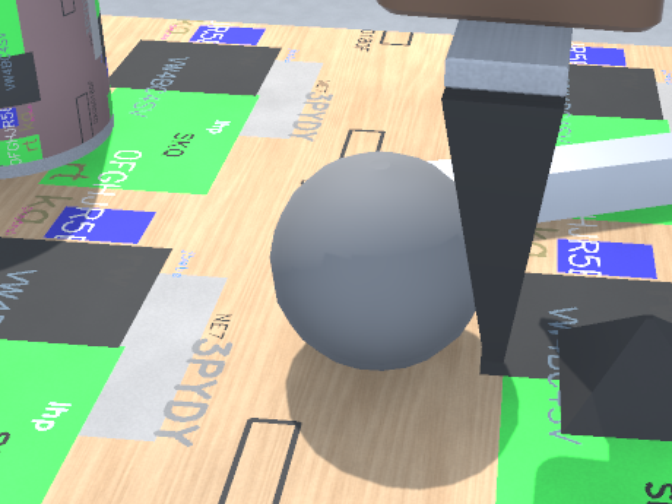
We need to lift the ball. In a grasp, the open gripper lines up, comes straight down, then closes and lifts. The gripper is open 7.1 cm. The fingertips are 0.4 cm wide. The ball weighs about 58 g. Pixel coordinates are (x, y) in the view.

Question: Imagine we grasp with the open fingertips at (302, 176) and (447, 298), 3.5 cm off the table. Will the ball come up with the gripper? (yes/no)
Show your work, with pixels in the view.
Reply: Way in: clear.
The fingers overlap it by 2.2 cm from their tips.
Width at the pads: 5.5 cm
Once gripped, the pads press on it about 10° from head-on.
Weight: about 58 g
Center of mass: (380, 260), 0.1 cm horizontally from the middle of where it's gripped
The pads can hold that.
Answer: yes
